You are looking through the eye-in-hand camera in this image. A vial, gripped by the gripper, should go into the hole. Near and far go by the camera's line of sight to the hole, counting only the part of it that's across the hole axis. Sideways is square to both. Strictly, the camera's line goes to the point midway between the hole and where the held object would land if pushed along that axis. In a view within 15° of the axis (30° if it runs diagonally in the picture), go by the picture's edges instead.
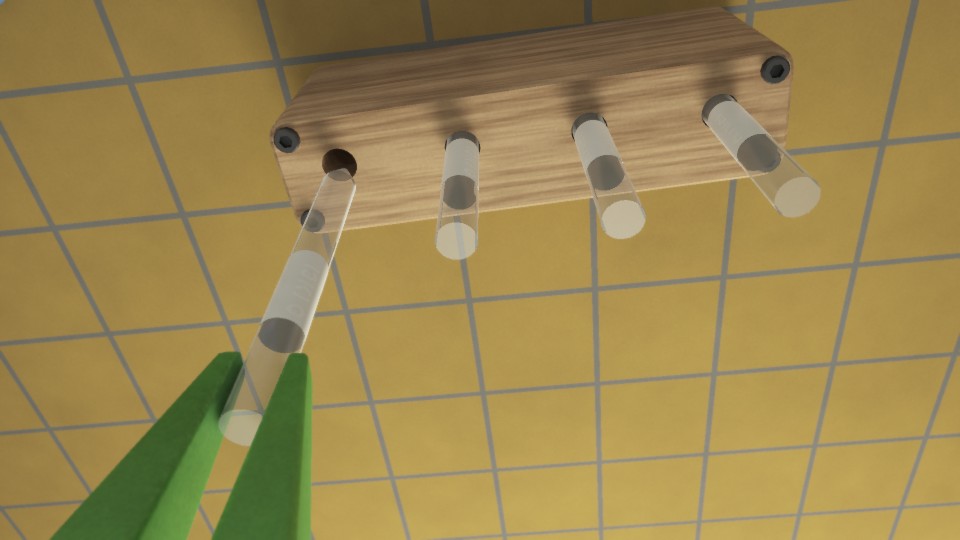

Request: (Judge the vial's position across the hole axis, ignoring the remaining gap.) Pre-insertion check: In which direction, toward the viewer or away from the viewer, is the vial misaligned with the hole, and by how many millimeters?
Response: Away from the viewer, 1 mm

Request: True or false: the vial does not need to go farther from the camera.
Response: True

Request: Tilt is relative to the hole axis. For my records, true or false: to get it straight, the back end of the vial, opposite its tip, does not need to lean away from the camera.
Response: True

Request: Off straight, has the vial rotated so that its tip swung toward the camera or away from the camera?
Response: Toward the camera

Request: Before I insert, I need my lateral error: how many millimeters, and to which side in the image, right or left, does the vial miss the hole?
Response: 2 mm, right

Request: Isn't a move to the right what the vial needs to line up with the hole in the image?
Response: No
